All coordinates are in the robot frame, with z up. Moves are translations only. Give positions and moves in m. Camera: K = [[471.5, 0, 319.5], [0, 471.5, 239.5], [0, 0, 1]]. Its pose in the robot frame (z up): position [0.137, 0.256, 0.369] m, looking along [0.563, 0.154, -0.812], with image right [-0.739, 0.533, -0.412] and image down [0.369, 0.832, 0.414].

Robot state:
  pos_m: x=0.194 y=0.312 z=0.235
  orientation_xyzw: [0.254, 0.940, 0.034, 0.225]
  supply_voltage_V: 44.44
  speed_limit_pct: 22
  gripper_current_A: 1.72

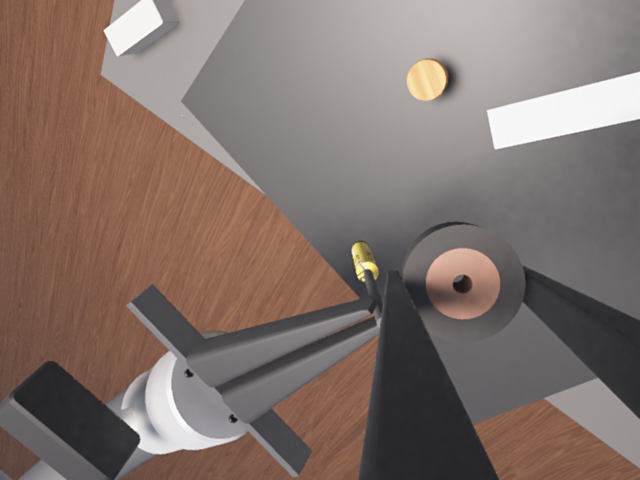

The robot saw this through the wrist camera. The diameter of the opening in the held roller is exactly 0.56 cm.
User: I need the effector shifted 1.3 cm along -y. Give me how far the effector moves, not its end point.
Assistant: x=0.000 y=-0.013 z=0.000
